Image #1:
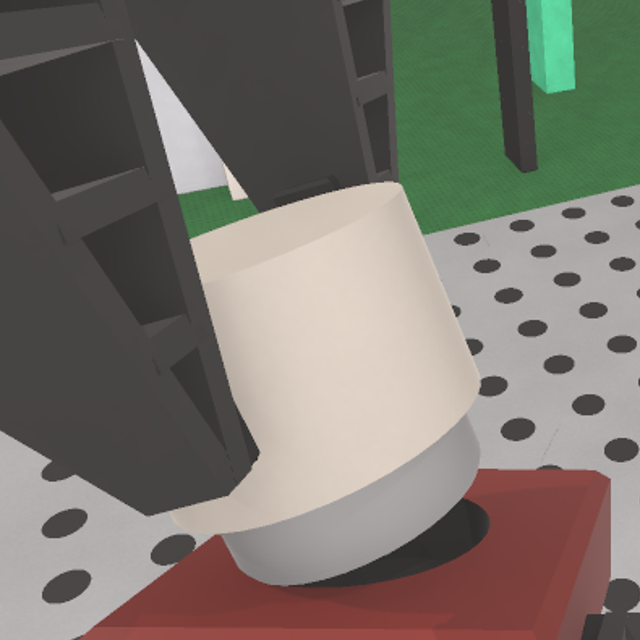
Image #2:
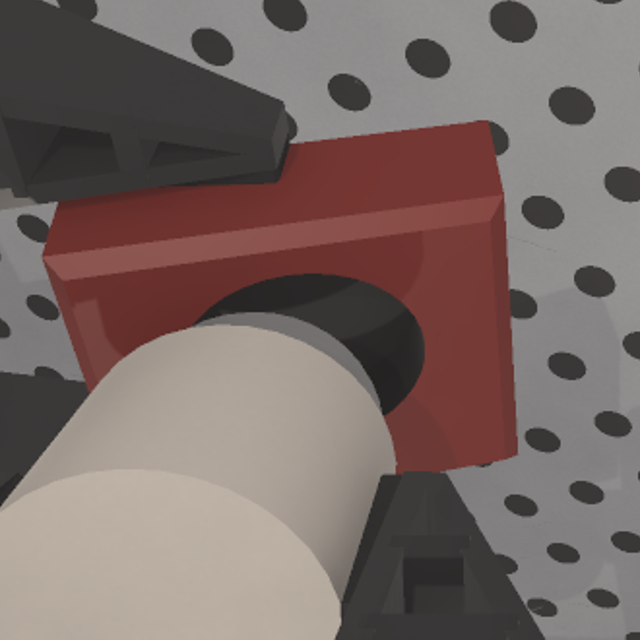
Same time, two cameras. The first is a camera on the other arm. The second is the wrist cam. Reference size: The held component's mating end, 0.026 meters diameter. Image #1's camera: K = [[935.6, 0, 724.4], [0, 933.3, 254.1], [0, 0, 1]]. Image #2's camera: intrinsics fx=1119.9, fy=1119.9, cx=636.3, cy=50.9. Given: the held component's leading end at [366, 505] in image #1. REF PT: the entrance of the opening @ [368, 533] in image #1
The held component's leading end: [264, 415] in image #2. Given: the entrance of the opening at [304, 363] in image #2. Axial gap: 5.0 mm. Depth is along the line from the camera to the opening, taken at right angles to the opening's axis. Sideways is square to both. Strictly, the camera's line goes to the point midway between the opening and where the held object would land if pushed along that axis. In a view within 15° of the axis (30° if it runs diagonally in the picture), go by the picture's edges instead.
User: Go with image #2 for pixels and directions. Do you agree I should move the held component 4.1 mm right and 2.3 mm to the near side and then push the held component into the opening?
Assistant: Not yet. Tilt the held component's back end 15 degrees right and 15 degrees to the far side, pivoting on its leading end. Then make that move, and guide it straight in.
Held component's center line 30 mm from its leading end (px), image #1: [245, 250]
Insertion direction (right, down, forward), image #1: [-0.01, 0.99, 0.11]
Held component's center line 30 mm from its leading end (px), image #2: [155, 627]
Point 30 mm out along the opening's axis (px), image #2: [301, 614]
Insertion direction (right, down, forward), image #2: [-0.23, -0.52, 0.82]
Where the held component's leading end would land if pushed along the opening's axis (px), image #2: [265, 380]
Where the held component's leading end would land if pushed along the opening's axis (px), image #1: [368, 549]

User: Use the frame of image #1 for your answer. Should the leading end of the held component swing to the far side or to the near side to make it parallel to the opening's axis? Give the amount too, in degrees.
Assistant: Near side, 6 degrees
